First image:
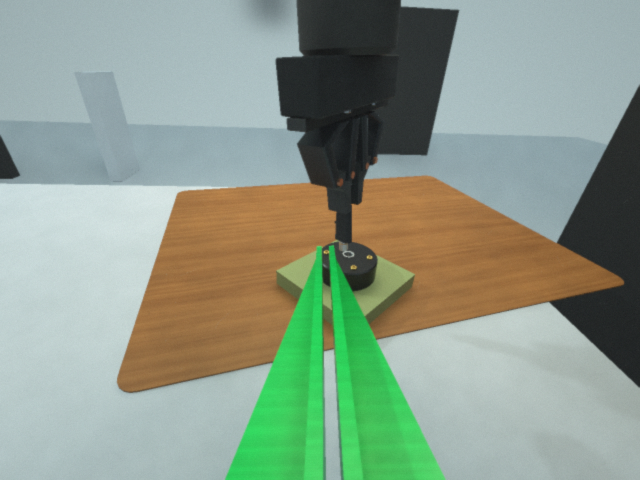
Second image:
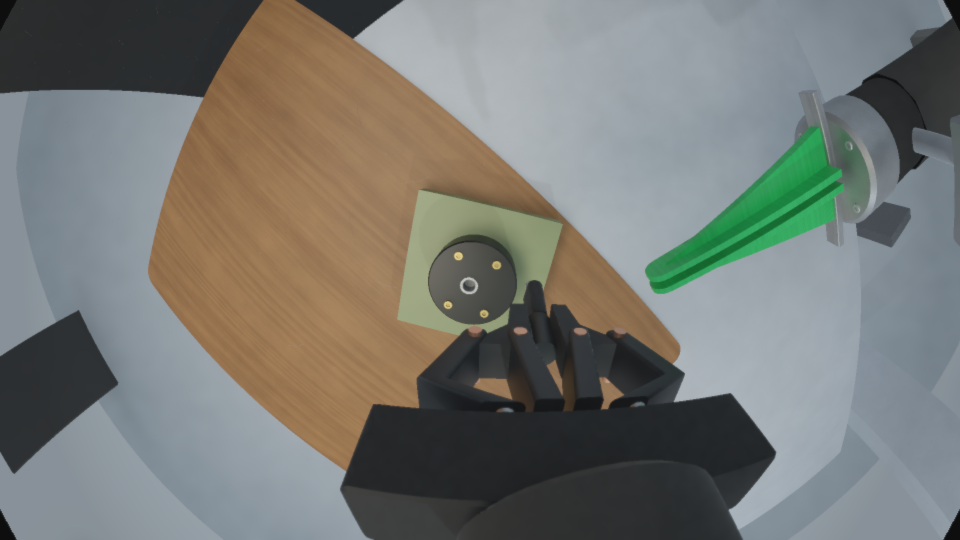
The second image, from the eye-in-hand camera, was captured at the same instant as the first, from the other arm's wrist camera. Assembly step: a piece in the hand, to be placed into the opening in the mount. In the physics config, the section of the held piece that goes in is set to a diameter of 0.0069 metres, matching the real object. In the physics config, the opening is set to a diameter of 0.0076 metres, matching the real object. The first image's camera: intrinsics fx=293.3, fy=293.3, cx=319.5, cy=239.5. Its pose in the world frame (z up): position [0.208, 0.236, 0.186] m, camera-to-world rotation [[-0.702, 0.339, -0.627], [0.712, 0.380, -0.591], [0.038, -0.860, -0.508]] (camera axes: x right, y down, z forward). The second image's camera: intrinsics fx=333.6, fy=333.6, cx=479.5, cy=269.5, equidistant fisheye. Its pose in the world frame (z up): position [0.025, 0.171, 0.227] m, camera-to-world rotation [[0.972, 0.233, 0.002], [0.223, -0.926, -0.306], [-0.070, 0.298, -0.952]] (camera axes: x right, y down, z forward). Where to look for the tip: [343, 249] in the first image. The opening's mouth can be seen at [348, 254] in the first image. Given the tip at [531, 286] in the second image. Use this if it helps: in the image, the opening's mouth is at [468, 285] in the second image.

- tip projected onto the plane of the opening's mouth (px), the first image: [340, 277]

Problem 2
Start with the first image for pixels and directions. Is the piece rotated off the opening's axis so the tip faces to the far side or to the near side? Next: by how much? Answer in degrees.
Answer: near side, 1.4 degrees

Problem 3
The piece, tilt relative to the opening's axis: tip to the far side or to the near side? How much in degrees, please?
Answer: near side, 1.4 degrees
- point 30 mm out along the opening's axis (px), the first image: [351, 225]
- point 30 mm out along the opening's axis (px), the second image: [463, 305]

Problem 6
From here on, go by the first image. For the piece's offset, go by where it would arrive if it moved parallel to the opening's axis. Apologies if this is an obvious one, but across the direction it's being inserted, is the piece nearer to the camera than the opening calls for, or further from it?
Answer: nearer

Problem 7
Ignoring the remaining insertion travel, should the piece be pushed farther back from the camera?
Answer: Yes.
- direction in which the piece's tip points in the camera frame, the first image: [0.02, 0.88, 0.48]
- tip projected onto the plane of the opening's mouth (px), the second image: [527, 270]
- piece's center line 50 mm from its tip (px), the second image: [540, 338]
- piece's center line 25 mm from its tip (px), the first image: [343, 220]

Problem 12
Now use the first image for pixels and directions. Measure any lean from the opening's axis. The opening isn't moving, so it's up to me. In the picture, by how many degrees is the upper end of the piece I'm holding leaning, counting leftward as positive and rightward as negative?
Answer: 3.6°
